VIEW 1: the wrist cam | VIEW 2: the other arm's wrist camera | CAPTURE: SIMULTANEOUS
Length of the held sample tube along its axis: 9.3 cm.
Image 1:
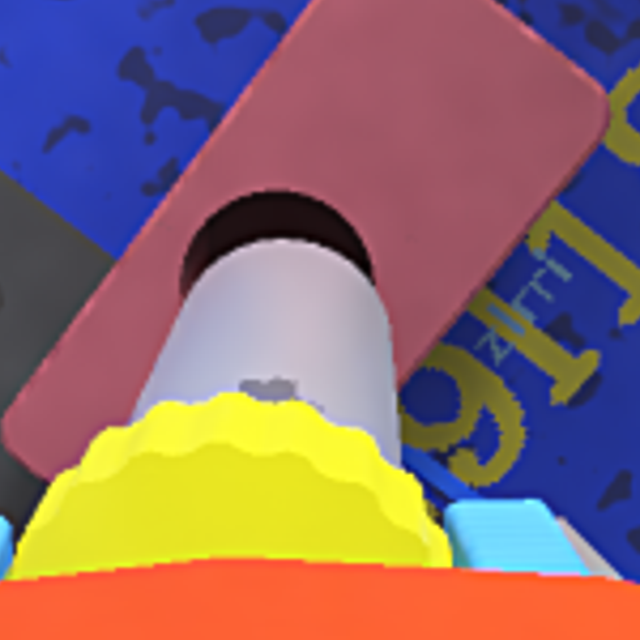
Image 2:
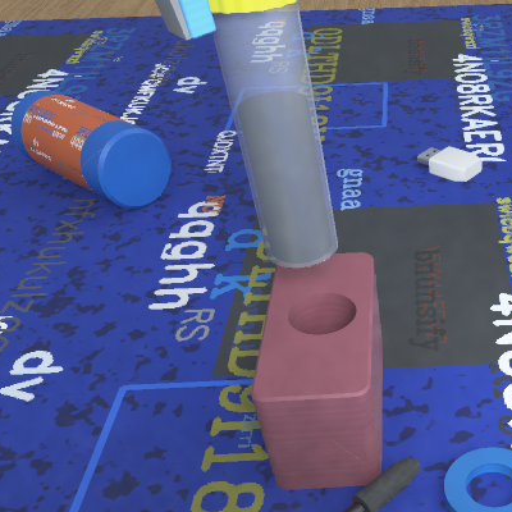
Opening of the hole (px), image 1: [276, 287]
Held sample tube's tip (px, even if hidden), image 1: [283, 344]
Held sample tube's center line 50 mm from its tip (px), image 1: [260, 473]
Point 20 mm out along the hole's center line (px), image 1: [268, 314]
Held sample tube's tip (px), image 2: [302, 250]
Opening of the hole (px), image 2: [322, 313]
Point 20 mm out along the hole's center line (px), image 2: [314, 268]
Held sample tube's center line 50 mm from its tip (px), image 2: [273, 108]
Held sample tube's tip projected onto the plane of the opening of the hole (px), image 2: [314, 312]
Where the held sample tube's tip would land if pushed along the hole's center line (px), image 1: [293, 304]
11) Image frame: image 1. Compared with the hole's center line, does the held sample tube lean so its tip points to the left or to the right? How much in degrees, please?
0°
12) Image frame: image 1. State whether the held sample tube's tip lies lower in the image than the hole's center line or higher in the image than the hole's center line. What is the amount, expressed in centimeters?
Lower, 0.22 cm
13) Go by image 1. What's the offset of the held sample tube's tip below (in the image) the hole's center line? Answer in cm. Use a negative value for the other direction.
0.22
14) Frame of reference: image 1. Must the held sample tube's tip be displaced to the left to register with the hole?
Yes
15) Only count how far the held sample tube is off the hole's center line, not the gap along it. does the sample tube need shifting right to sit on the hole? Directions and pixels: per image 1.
no
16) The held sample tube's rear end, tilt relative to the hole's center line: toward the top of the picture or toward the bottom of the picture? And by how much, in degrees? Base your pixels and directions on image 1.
Down, 2°
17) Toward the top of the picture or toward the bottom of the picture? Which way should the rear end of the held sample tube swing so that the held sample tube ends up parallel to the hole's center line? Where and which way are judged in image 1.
Up
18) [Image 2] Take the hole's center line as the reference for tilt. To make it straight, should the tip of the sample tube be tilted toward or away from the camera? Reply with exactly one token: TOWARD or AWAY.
AWAY
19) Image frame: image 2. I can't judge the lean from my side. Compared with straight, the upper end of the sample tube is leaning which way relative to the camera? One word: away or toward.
away
